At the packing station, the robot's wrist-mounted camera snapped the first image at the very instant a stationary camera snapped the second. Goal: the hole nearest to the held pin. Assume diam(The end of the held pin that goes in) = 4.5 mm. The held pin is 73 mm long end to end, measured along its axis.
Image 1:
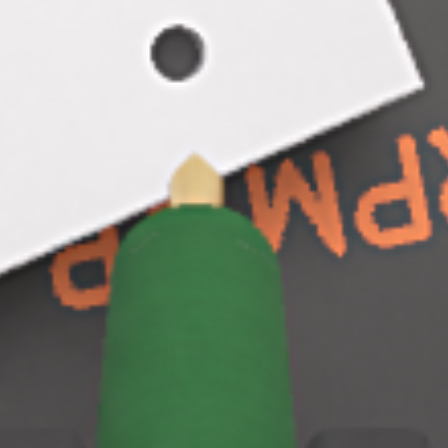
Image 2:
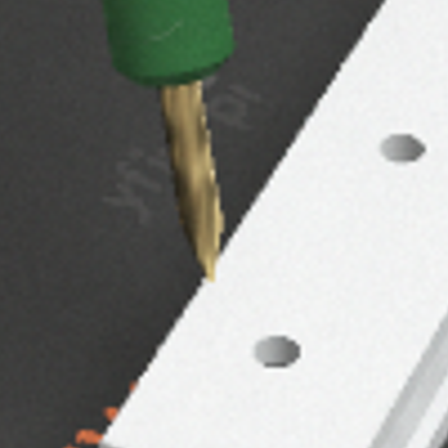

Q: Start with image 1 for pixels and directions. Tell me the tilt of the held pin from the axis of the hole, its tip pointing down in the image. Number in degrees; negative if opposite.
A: -22
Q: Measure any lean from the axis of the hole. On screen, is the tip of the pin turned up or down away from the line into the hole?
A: up
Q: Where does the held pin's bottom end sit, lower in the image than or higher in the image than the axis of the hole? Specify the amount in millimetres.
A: lower, 9 mm
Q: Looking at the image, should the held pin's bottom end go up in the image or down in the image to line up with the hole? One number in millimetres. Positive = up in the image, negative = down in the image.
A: 9
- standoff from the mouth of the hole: 5 mm
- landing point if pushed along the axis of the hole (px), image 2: (211, 313)
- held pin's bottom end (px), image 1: (195, 155)
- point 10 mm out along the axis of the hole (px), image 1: (195, 48)
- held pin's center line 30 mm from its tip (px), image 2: (167, 19)
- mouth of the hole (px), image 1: (178, 53)
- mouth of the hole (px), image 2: (276, 351)
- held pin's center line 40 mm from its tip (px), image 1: (195, 369)
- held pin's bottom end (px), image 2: (211, 281)
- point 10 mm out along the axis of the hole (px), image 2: (277, 282)
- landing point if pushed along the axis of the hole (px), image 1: (188, 155)
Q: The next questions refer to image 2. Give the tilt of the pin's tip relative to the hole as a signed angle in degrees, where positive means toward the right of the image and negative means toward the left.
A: +9°
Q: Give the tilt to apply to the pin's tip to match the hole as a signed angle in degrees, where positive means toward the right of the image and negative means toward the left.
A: -9°
